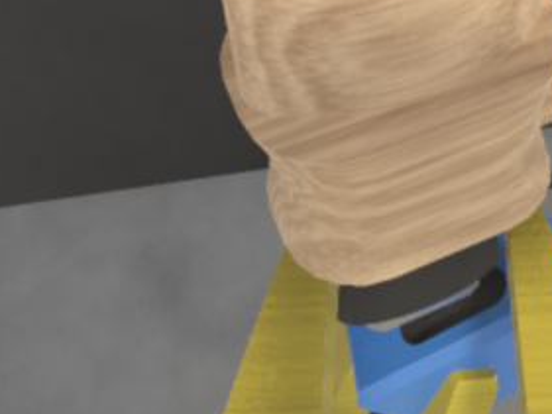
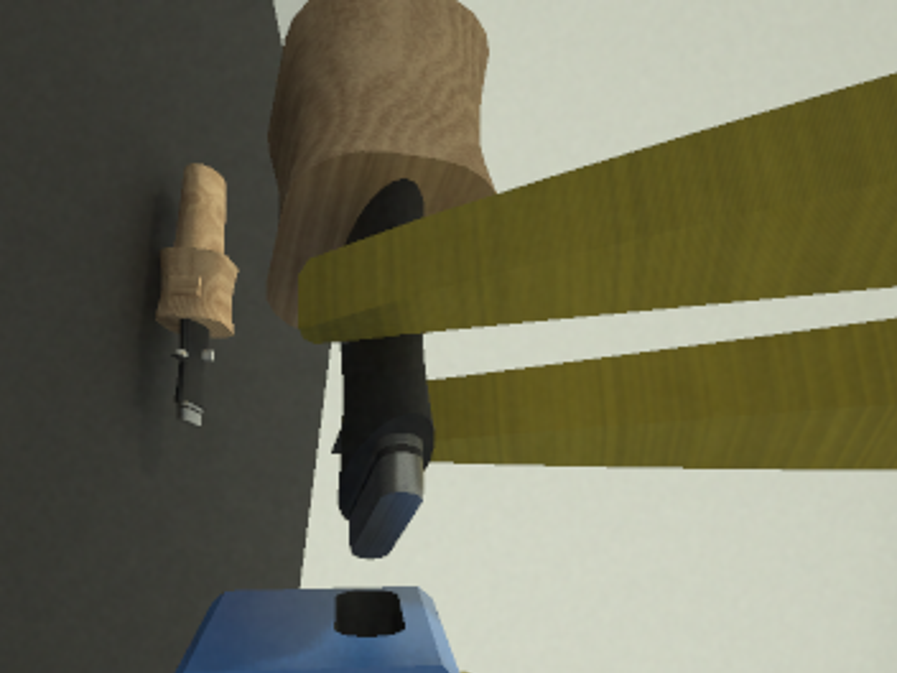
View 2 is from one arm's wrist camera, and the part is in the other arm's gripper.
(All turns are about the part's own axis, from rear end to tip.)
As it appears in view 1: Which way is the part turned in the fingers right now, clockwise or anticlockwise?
Anticlockwise

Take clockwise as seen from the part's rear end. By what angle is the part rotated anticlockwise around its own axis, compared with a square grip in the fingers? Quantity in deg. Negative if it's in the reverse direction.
23

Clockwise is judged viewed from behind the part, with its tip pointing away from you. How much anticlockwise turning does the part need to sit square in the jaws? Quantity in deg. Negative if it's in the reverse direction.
-23

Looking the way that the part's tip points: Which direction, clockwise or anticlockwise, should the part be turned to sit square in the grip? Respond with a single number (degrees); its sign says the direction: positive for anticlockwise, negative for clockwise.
-23
